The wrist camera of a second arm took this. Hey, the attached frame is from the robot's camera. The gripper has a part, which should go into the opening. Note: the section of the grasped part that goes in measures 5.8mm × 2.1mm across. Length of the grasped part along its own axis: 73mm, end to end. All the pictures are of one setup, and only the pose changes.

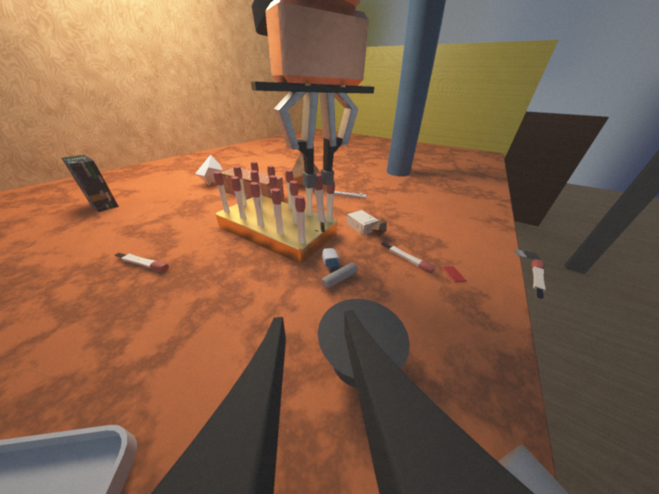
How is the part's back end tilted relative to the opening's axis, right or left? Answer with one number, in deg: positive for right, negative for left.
-6
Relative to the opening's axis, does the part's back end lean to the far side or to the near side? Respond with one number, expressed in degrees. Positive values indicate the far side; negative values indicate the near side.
0
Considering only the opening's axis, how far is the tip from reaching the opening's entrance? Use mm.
1.8 mm

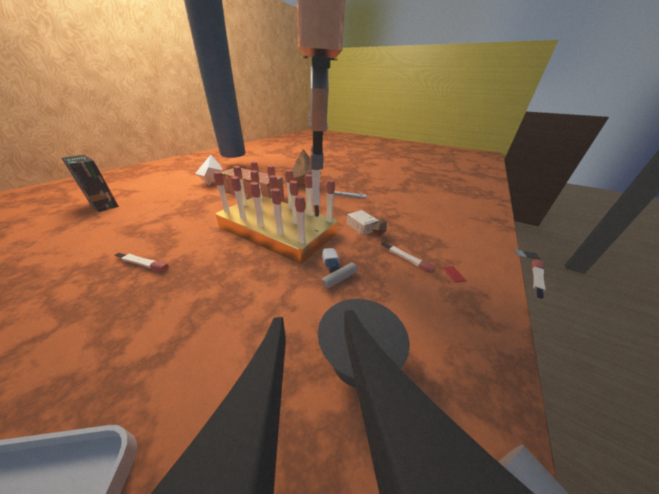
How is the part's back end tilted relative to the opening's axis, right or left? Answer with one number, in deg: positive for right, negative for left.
-1
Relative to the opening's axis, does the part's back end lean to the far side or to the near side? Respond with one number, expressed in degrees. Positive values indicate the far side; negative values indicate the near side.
+4
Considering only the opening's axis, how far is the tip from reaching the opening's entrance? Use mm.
20.8 mm

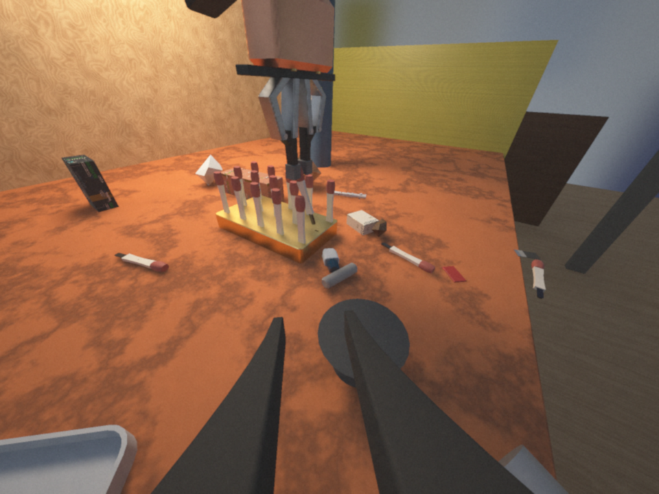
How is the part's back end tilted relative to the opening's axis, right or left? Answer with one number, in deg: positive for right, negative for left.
-15
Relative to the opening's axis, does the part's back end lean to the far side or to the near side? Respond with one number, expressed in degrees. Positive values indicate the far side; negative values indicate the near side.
+1
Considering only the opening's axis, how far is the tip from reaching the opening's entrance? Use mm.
12.4 mm

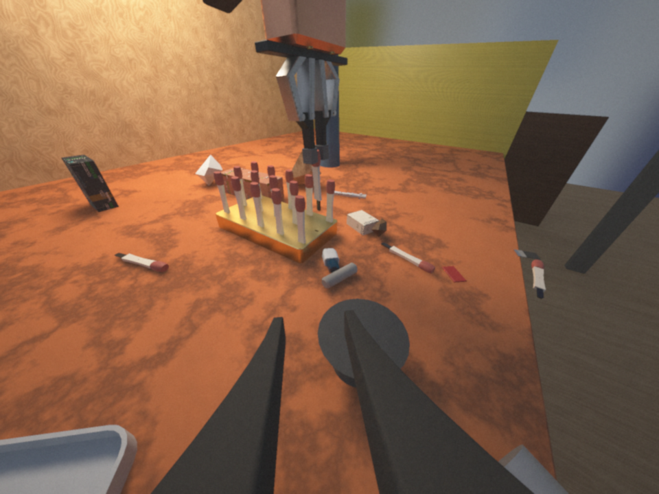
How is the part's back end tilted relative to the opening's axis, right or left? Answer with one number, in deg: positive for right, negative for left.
-4
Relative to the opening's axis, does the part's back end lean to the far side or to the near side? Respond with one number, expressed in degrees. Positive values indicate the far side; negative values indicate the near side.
-4
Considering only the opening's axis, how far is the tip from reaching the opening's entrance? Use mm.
25.1 mm

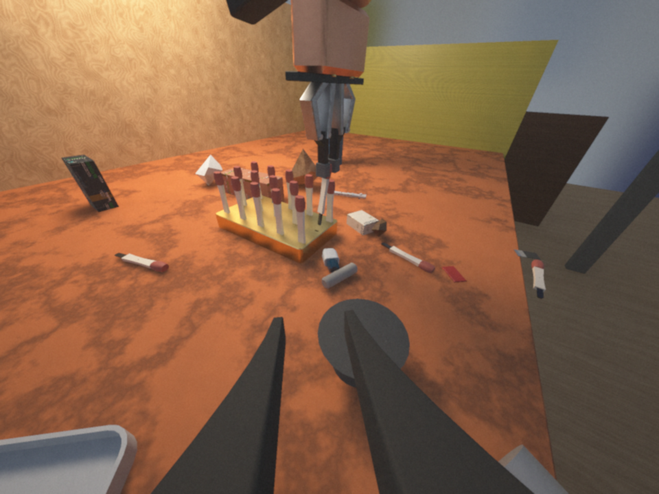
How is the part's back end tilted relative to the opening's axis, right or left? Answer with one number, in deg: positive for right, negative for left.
+8
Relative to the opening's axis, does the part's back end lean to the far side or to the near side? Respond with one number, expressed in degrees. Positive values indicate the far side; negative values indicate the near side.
+13
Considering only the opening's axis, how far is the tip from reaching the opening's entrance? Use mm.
10.8 mm

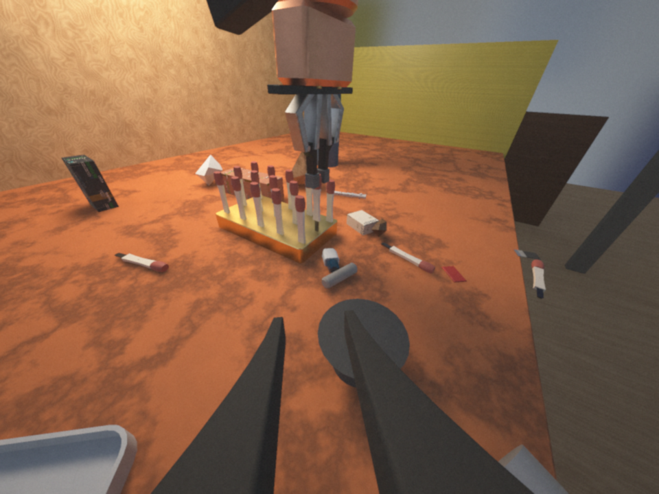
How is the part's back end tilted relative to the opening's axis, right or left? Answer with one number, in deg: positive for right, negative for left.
0
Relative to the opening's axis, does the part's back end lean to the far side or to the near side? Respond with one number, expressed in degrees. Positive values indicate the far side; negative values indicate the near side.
0
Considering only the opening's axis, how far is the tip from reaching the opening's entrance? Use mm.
0.2 mm

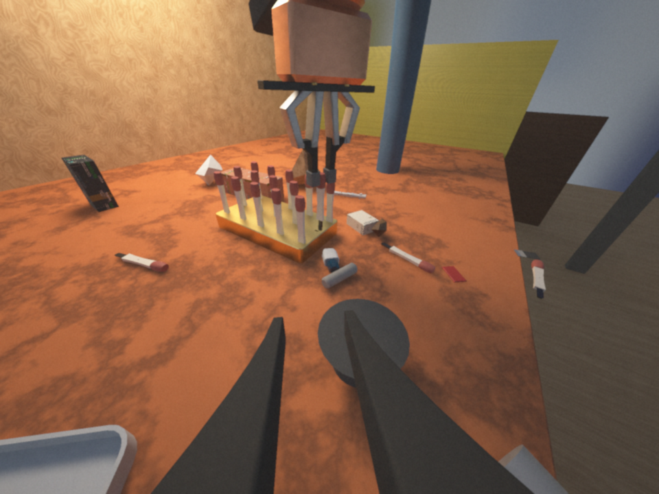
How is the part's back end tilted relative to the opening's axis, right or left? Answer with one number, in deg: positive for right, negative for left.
0
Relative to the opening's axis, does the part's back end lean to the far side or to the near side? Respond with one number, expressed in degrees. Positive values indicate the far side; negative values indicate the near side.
0
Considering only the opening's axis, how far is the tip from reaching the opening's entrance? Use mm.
2.4 mm
